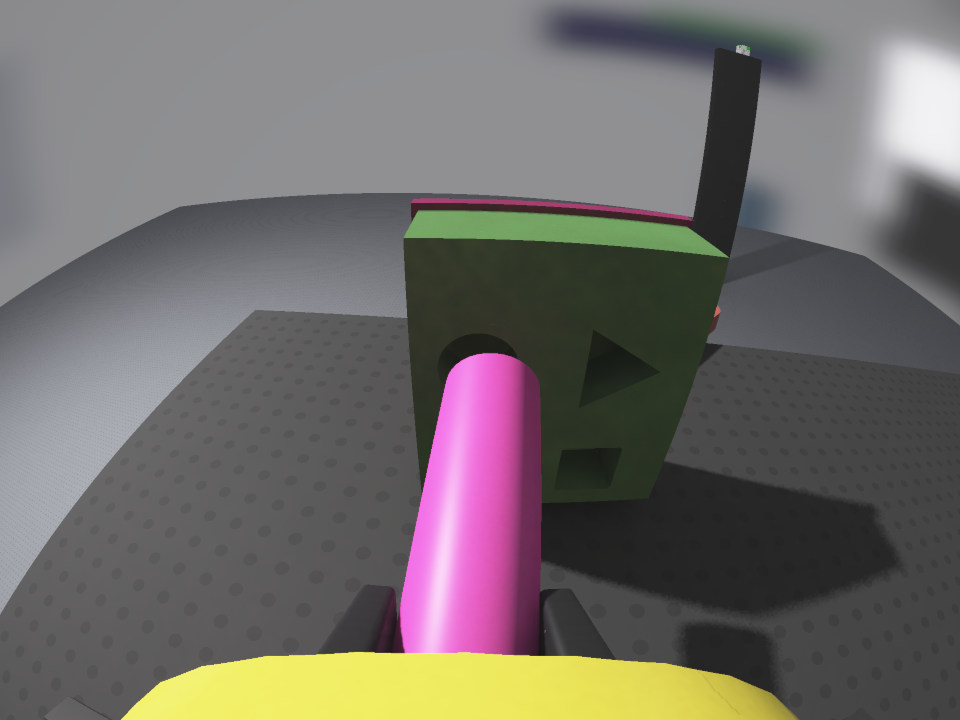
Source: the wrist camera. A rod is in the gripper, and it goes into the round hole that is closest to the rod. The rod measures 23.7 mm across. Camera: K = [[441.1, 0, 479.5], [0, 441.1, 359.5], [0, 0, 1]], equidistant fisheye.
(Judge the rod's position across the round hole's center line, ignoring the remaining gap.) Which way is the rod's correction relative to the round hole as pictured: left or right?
Left

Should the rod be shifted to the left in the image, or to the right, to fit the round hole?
It should be shifted to the left.

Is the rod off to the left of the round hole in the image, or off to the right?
It's off to the right.

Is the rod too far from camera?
No

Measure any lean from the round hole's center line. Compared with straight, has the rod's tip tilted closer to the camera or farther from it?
Closer to the camera.

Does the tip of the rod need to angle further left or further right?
Further left

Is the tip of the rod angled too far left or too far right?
Too far right
